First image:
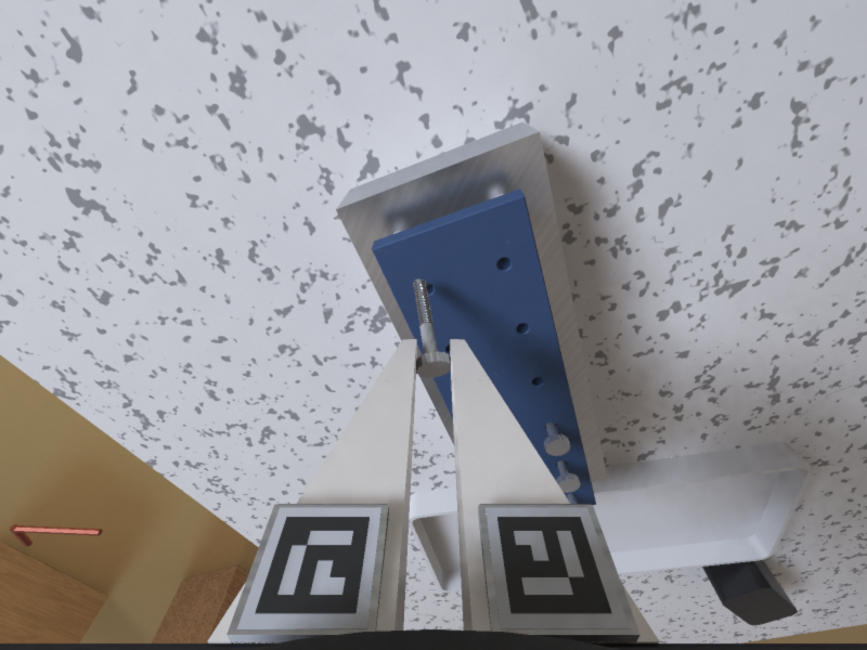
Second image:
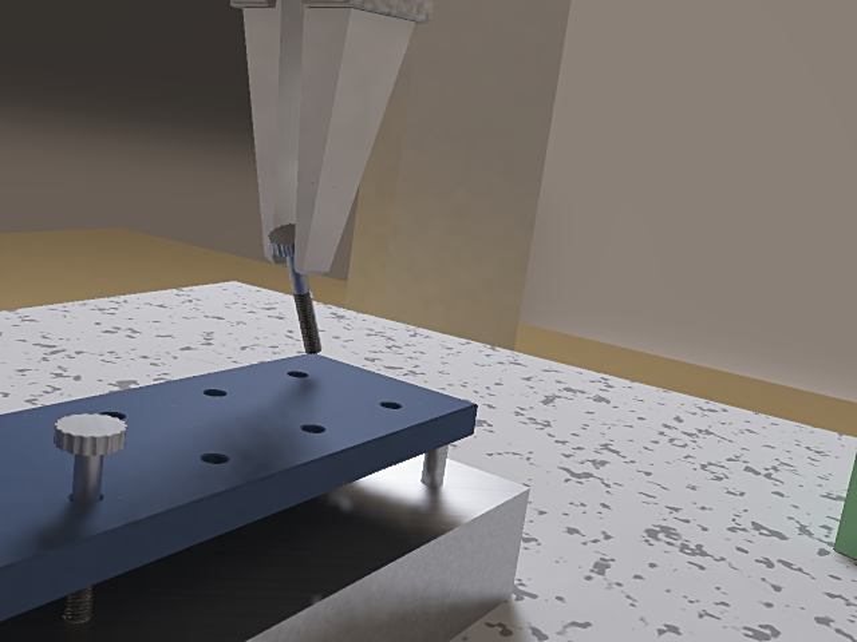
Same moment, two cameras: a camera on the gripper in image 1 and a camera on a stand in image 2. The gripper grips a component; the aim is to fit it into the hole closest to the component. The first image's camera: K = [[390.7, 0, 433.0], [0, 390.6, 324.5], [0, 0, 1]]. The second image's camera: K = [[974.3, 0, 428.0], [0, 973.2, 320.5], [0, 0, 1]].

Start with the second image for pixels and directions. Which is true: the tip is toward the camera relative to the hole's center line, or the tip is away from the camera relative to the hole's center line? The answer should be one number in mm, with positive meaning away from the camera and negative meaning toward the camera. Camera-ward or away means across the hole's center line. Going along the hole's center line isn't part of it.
4.4
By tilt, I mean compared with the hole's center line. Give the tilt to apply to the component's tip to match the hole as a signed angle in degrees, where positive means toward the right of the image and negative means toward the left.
-15.0°
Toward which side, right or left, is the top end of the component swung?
left
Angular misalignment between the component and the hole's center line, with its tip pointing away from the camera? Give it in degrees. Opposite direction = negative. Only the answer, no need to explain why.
20.6
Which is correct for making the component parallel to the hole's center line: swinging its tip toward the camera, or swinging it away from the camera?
toward
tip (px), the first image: x=419, y=282
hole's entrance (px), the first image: x=427, y=289
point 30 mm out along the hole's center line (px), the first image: x=425, y=344
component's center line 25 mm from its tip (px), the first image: x=431, y=354
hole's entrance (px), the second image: x=297, y=374
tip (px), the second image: x=313, y=349
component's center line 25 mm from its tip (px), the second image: x=294, y=253
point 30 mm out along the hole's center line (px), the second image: x=313, y=240
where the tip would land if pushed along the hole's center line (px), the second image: x=311, y=370
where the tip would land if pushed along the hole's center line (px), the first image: x=419, y=275
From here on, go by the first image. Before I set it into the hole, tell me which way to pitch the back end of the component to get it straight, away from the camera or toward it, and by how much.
Toward the camera by 23.3°
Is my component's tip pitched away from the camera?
No.
